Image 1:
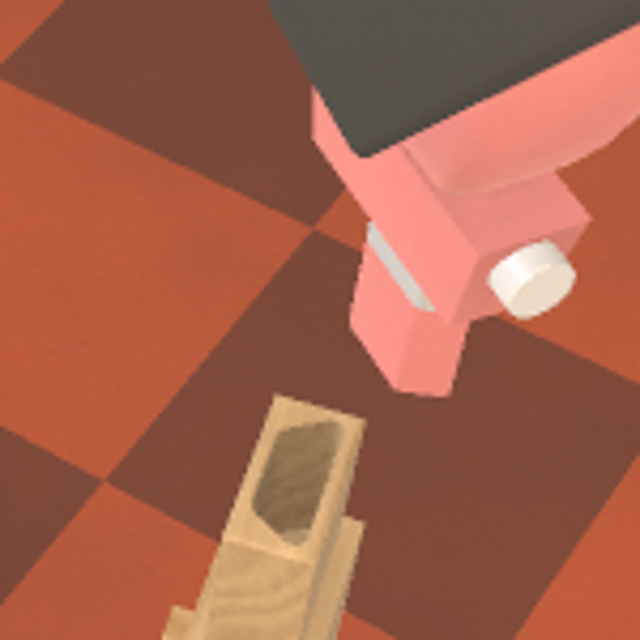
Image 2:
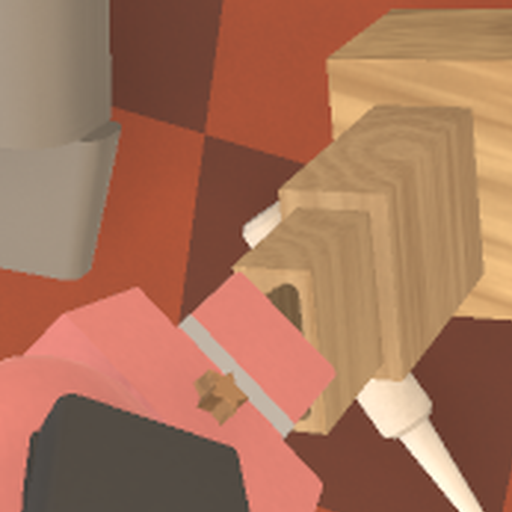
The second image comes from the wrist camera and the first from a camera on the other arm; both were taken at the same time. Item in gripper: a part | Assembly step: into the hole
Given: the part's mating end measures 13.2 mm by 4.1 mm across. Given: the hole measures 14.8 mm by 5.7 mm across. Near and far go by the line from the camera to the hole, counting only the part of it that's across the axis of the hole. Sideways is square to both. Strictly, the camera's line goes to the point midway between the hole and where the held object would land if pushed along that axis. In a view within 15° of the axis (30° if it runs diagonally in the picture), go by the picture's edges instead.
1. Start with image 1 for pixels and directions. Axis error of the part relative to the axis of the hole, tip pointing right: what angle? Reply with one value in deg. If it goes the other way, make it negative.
0
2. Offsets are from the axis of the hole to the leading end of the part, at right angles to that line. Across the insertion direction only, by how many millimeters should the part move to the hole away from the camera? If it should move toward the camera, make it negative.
-7 mm
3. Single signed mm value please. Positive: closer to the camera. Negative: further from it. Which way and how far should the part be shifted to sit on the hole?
7
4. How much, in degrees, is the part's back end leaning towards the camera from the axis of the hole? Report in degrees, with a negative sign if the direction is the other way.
0
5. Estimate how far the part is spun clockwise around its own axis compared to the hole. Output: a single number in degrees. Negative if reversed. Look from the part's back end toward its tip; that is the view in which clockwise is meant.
-43
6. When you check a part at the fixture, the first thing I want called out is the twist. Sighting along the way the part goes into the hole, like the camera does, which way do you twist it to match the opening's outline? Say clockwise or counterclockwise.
clockwise
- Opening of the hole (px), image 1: [295, 475]
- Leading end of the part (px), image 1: [391, 350]
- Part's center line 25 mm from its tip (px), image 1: [440, 147]
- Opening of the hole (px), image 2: [278, 352]
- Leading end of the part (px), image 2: [275, 332]
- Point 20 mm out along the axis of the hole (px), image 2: [195, 440]
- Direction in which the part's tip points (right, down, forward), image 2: [0.43, -0.26, 0.87]
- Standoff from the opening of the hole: 11 mm
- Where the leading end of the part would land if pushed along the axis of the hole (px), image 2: [319, 287]
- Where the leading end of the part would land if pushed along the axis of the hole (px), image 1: [372, 431]
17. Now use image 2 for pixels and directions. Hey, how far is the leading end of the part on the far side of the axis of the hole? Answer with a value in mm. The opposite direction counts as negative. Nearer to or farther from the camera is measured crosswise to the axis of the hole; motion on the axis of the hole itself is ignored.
-9
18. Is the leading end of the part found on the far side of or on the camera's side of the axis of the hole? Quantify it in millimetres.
Camera's side, 9 mm
